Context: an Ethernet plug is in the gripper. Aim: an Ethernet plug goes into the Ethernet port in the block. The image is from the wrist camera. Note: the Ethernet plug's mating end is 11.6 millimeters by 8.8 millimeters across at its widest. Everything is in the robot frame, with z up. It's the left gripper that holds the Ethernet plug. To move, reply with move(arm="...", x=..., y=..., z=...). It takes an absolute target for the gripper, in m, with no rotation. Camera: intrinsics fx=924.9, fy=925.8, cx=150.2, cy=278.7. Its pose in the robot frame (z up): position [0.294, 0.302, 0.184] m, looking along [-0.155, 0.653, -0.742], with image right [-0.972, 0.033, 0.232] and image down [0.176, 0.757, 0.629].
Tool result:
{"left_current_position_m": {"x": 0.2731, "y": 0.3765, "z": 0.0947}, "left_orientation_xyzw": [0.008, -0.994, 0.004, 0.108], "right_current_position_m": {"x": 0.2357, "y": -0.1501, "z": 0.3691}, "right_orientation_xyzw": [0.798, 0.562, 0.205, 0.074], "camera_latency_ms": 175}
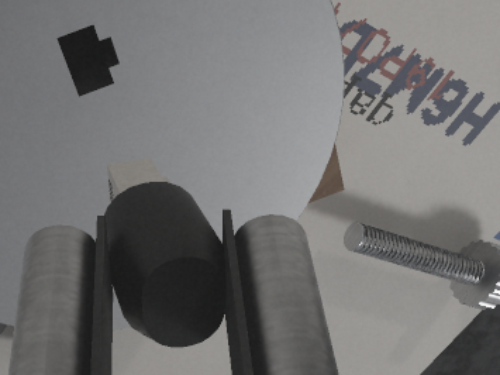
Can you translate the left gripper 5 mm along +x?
move(arm="left", x=0.2781, y=0.3765, z=0.0947)
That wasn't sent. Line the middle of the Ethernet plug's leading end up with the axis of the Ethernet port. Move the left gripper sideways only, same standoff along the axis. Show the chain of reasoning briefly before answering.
Now at {"x": 0.2731, "y": 0.3765, "z": 0.0947}
Move by {"x": 0.0001, "y": -0.0050, "z": -0.0005}
x: 0.2731 + 0.0001 = 0.2732
y: 0.3765 - 0.0050 = 0.3715
z: 0.0947 - 0.0005 = 0.0942
=> move(arm="left", x=0.2732, y=0.3715, z=0.0942)
